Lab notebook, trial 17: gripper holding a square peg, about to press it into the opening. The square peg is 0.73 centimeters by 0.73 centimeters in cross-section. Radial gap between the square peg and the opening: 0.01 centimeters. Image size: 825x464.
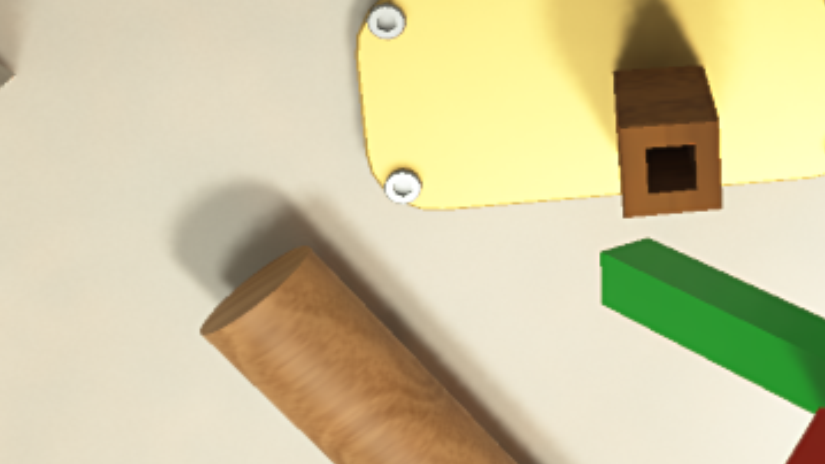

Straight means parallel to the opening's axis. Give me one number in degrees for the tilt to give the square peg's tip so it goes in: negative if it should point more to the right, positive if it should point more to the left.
-32°

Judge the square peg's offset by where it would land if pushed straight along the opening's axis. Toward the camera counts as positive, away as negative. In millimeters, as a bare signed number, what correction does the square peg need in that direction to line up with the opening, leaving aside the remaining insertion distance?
-1.8

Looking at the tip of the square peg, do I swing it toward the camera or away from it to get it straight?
Away

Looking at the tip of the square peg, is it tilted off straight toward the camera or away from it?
Toward

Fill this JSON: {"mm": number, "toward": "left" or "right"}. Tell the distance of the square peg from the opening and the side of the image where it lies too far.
{"mm": 8.3, "toward": "left"}

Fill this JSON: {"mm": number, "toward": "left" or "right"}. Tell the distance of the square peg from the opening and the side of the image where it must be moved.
{"mm": 8.3, "toward": "right"}
